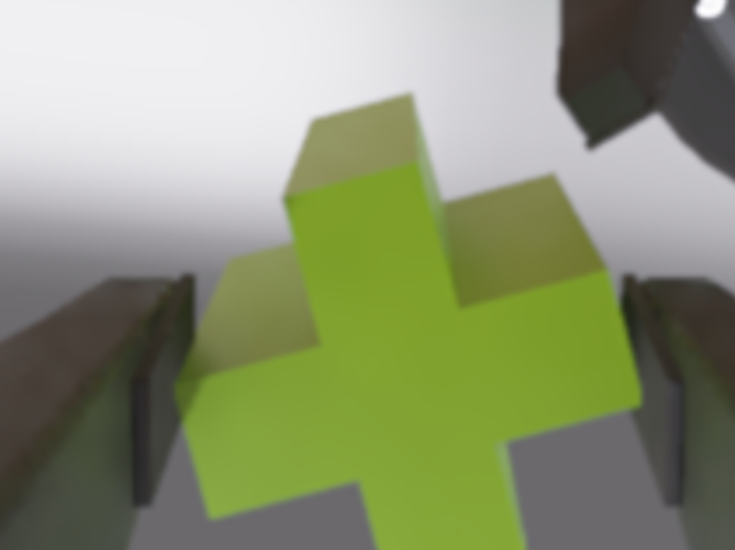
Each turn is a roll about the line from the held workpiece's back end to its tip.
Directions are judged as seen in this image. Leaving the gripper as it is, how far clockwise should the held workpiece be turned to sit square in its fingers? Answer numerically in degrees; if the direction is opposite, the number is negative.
15.0
